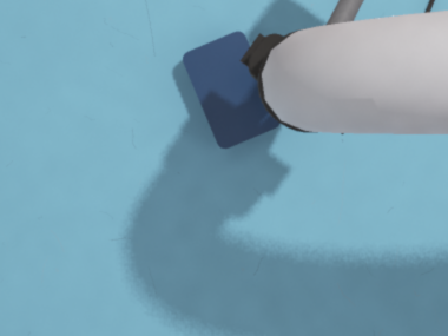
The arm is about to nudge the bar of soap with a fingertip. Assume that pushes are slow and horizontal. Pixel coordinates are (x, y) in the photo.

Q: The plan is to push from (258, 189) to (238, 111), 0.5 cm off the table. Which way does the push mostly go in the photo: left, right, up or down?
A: up

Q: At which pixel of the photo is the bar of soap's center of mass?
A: (231, 90)

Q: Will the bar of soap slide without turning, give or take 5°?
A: Yes.
